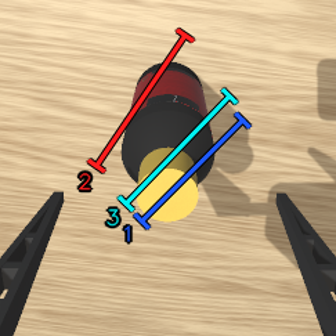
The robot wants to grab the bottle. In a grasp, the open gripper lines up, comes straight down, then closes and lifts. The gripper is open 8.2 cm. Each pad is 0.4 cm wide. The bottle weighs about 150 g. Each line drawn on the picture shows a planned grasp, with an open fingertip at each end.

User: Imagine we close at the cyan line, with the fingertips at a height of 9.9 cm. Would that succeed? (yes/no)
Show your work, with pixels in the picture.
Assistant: Open fingertips: [126, 203] and [229, 96]
Way in: clear.
The fingers overlap it by 3.3 cm from their tips.
Width at the pads: 4.1 cm
Once gripped, the pads press on it about 30° from head-on.
Weight: about 150 g
Center of mass: [168, 125], 0.0 cm horizontally from the middle of where it's gripped
The pads can hold that.
Answer: yes
